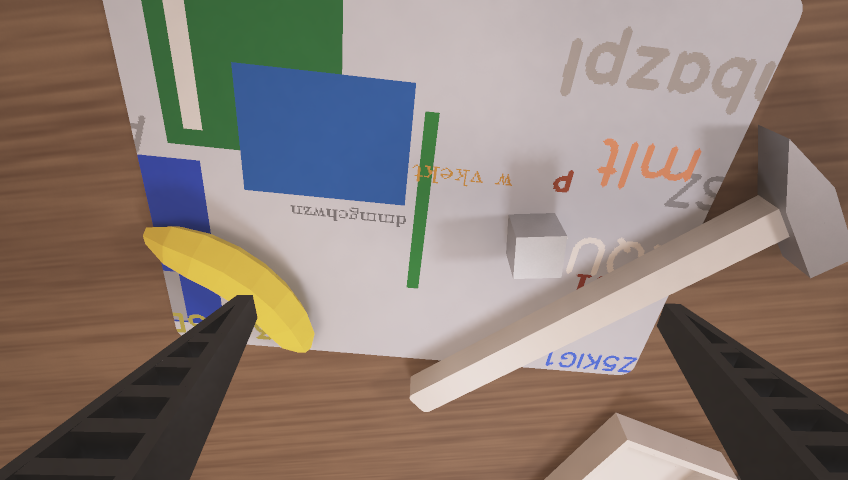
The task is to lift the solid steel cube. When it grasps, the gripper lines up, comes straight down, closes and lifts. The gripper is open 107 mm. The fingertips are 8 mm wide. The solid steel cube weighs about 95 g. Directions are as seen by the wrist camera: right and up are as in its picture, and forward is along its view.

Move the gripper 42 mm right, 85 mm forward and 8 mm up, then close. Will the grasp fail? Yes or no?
Yes

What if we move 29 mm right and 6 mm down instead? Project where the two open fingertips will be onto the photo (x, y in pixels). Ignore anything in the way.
(365, 327) and (770, 335)

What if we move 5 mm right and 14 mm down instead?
(275, 360) and (681, 368)

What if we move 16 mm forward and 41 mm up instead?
(275, 160) and (632, 168)

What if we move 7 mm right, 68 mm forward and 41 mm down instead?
(333, 381) and (592, 386)

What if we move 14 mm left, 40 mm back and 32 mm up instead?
(88, 158) and (700, 171)

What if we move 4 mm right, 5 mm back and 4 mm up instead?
(262, 294) and (684, 302)

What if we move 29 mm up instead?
(255, 196) and (660, 205)
